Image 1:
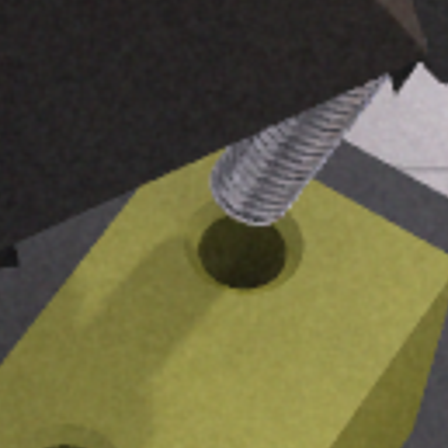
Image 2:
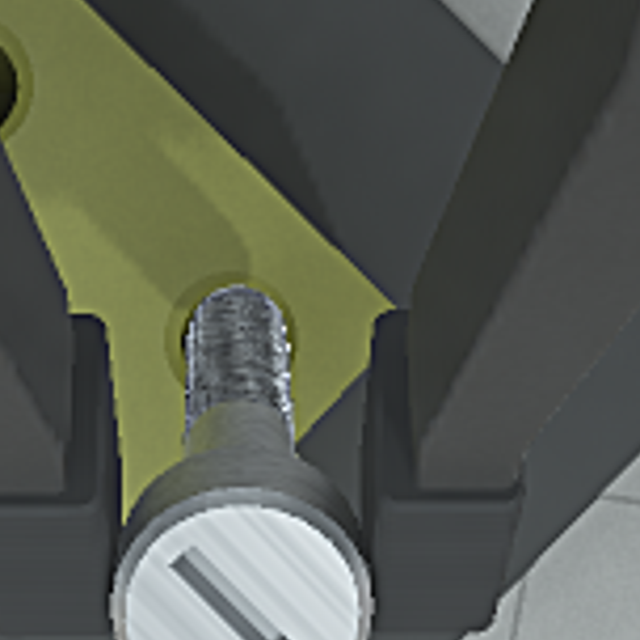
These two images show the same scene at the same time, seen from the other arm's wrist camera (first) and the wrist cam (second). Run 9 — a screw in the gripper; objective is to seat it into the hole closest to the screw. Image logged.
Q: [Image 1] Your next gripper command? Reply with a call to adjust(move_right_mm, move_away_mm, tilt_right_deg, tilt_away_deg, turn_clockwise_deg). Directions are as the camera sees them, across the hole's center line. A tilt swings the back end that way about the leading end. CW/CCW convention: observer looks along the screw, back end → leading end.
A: adjust(0.6, -0.5, -19, -7, 0)
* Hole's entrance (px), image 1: [243, 243]
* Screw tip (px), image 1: [246, 192]
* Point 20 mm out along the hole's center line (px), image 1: [259, 149]
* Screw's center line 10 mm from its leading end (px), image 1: [283, 143]
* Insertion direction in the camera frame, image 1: [0.00, 0.50, 0.87]
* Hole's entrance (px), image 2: [230, 340]
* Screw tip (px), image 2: [237, 332]
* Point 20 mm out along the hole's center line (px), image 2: [230, 332]
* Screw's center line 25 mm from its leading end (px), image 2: [238, 417]
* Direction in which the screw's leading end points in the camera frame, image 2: [0.01, -0.49, 0.87]
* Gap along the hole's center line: 1.0 cm
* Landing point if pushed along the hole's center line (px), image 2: [237, 336]
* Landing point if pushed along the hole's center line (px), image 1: [239, 238]
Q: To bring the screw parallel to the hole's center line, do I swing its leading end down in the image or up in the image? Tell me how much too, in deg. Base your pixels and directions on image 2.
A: 20° down
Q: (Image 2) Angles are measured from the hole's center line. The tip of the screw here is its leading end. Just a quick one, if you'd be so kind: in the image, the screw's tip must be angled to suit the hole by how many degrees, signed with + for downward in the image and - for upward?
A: +20°
